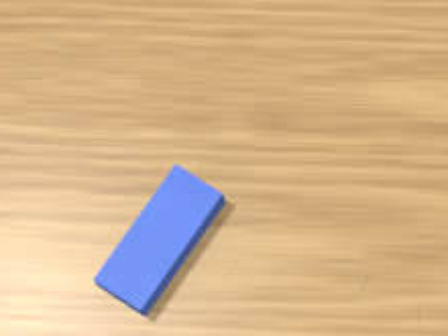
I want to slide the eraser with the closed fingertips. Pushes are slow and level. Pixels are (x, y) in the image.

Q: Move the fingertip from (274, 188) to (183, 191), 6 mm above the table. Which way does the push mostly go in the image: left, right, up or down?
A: left

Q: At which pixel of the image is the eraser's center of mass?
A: (160, 240)

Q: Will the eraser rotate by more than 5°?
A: Yes.
